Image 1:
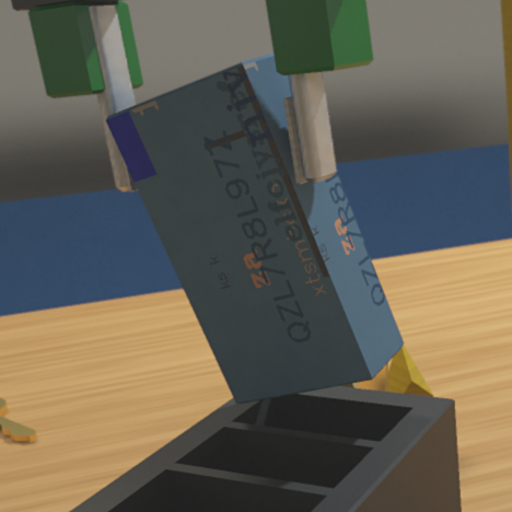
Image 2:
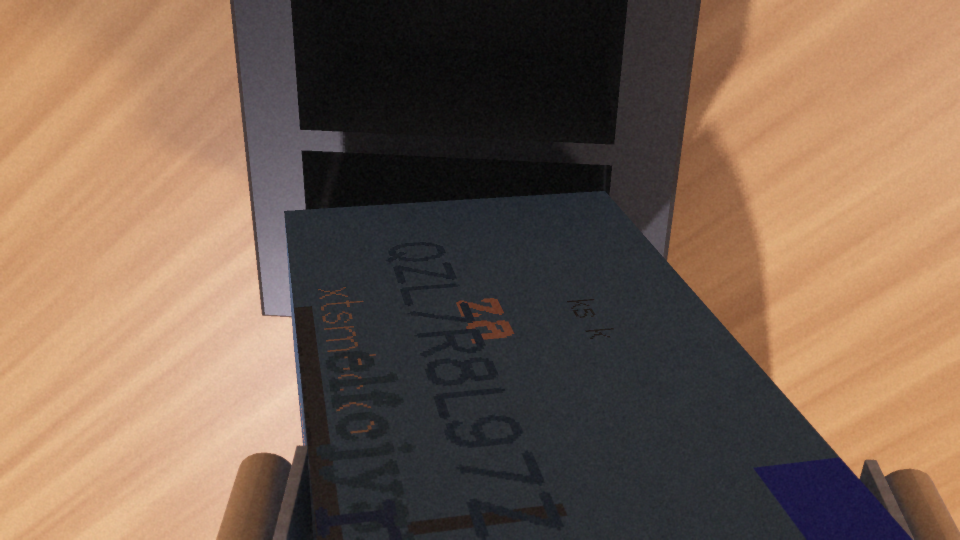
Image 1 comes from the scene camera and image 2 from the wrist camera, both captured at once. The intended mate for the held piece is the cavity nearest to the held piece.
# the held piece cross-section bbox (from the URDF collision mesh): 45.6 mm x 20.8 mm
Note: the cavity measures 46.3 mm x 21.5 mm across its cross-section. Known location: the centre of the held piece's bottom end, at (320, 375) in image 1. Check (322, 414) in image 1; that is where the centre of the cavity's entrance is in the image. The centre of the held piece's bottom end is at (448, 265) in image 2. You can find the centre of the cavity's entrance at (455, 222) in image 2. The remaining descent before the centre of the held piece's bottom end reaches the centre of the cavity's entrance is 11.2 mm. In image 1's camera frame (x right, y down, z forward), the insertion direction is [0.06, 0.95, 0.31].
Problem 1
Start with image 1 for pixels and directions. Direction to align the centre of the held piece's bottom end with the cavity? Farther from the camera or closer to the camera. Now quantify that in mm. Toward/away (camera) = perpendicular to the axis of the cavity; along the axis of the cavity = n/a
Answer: closer, 1.1 mm
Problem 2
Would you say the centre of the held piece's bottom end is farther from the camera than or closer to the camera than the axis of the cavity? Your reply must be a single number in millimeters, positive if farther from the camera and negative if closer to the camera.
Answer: 1.1
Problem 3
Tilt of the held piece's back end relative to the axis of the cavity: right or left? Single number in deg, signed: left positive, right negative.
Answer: 16
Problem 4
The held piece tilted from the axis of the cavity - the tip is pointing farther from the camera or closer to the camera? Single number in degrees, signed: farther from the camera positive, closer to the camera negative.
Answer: -4
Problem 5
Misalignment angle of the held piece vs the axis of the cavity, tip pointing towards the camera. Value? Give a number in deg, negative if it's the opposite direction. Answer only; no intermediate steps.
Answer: 4
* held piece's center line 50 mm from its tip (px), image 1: (249, 208)
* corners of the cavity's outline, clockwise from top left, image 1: (230, 421), (272, 390), (413, 407), (380, 441)
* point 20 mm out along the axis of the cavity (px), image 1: (315, 347)
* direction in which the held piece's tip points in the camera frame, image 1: [0.34, 0.90, 0.27]
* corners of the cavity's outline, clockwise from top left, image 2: (301, 150), (612, 165), (600, 289), (310, 274)
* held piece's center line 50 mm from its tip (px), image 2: (535, 471)
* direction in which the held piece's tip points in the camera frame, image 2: [-0.21, -0.42, 0.88]
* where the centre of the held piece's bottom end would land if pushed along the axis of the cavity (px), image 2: (455, 229)
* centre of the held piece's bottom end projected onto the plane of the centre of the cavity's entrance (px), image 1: (324, 412)
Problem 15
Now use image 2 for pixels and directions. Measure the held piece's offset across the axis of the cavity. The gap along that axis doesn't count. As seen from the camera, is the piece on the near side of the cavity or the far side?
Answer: far
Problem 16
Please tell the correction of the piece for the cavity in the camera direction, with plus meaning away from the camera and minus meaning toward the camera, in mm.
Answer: -1.3 mm
